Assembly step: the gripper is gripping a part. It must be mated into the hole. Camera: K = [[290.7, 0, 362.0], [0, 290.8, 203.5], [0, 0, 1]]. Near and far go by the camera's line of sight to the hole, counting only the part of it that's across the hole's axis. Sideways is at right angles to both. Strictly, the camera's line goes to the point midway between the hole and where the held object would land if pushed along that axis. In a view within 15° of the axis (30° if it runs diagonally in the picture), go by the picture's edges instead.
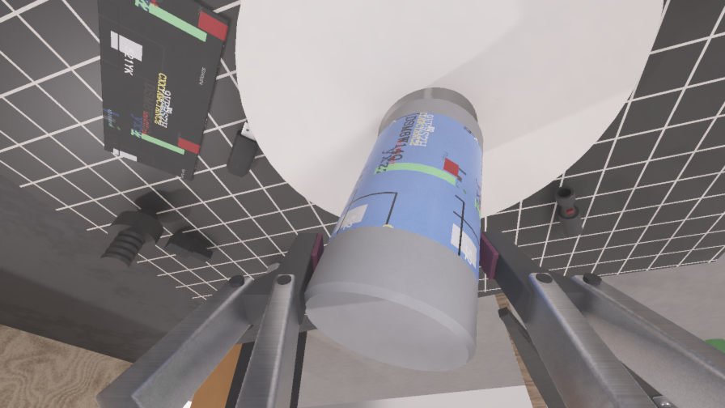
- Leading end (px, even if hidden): [429, 144]
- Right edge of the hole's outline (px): [477, 119]
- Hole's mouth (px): [426, 135]
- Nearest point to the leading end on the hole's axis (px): [429, 144]
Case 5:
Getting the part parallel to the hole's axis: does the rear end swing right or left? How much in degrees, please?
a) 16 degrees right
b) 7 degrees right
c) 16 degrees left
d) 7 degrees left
a
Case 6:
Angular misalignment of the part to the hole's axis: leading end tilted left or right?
Right
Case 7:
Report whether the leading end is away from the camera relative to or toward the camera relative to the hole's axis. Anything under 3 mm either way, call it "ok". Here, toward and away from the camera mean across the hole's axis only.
ok
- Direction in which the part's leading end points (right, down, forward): [0.29, -0.69, 0.66]
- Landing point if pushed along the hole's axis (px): [427, 135]
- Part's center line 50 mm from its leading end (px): [415, 201]
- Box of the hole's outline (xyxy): [378, 87, 477, 173]
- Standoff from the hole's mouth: 0.0097 m
